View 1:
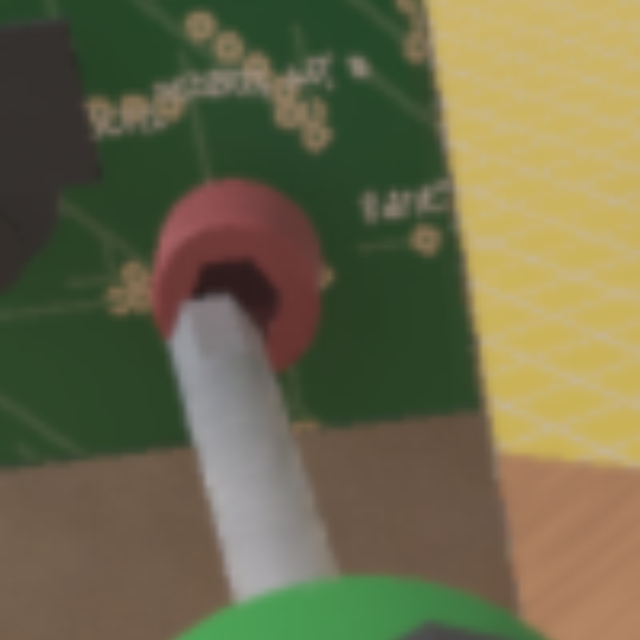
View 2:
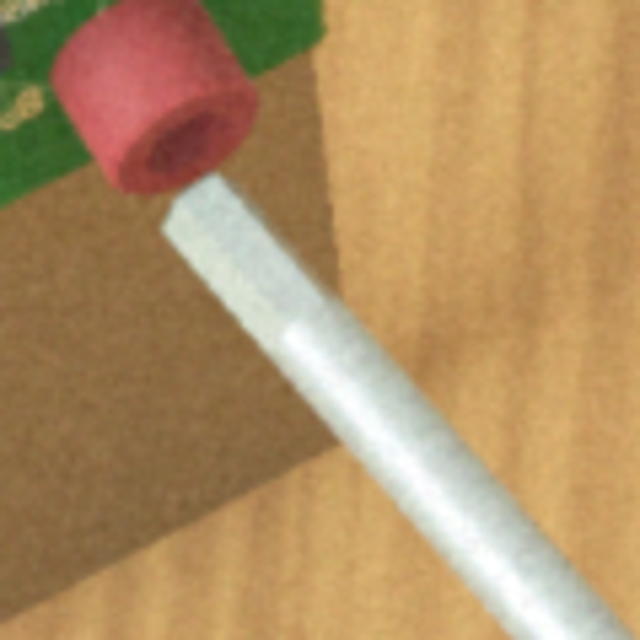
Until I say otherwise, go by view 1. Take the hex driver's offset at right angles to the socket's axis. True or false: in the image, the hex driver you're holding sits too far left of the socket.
True

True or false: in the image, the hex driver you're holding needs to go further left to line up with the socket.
False

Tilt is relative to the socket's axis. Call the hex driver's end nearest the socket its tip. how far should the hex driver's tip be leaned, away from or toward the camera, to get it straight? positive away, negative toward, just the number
-3°

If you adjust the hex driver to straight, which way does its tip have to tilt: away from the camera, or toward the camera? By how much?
Toward the camera, 3 degrees

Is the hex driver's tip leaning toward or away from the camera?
It's leaning away from the camera.

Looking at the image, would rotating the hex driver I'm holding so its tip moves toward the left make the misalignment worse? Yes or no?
Yes

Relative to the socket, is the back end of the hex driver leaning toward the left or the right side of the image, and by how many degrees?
Toward the right side, 8 degrees

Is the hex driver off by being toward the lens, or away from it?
Away from the lens, 1.1 mm.

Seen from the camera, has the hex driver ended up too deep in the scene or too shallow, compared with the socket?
Too deep
